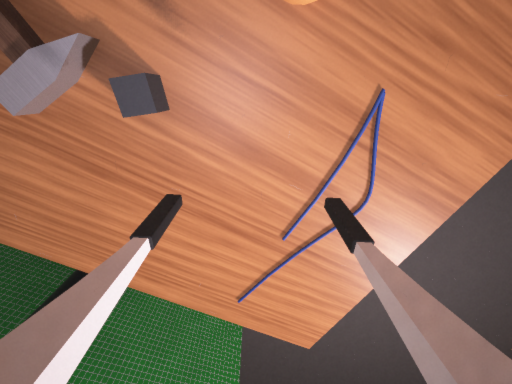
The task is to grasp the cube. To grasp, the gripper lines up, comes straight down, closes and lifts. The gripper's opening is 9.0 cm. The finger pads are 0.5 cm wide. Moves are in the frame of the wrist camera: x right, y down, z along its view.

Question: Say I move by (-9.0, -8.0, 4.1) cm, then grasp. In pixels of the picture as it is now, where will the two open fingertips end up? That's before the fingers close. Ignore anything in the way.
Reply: (89, 100) and (199, 103)

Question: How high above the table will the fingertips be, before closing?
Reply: 0.9 cm

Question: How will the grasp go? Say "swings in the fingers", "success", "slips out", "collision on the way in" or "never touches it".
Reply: success

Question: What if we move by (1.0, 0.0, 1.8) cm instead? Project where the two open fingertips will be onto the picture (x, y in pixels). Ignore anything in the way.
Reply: (205, 198) and (331, 201)

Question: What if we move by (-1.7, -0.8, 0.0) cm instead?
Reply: (155, 186) and (297, 189)

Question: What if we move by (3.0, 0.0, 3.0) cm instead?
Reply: (234, 198) and (351, 200)

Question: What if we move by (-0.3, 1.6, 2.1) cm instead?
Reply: (187, 220) and (311, 223)
